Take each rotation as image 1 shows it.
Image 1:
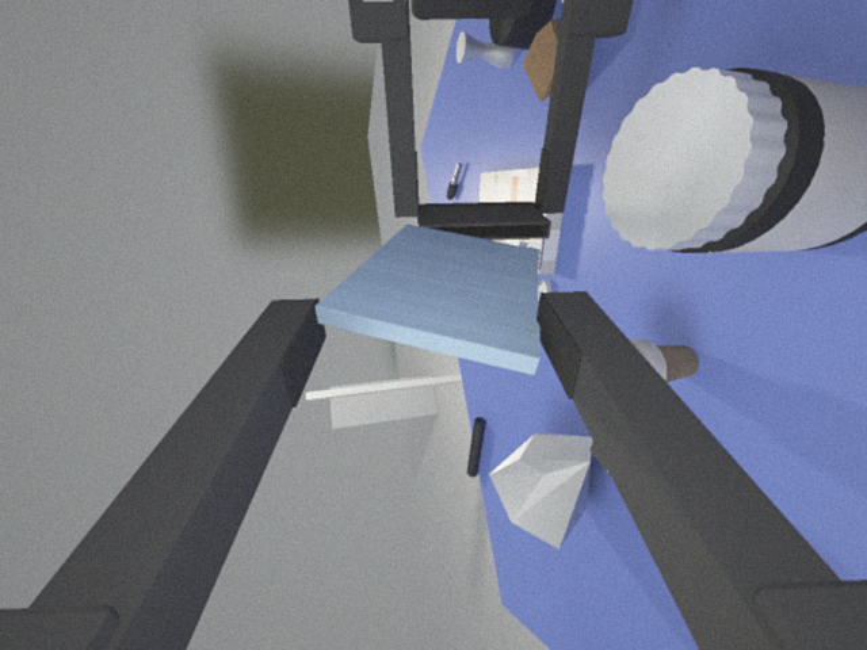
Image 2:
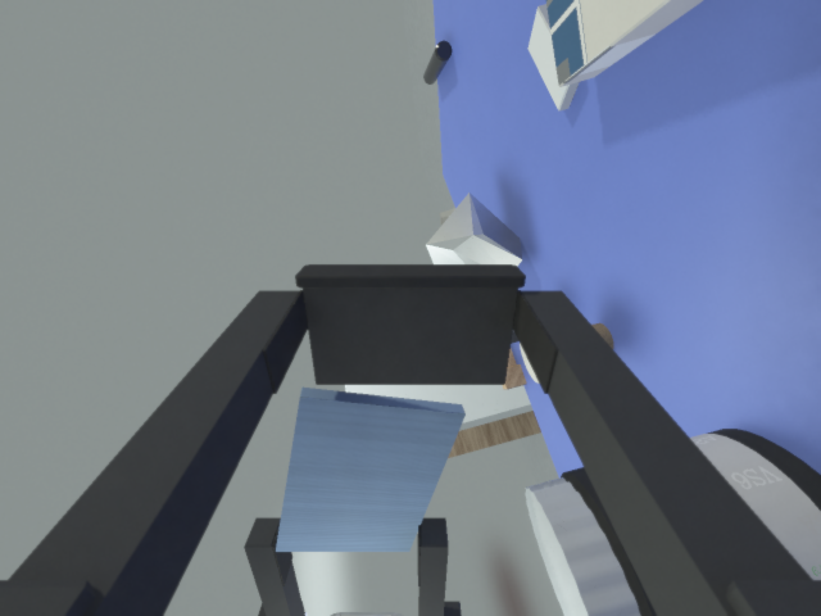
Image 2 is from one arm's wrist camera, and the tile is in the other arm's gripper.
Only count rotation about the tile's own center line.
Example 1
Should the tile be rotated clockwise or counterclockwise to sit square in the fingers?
counterclockwise
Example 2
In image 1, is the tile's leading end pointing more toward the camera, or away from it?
away
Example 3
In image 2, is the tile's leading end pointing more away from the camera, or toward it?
toward
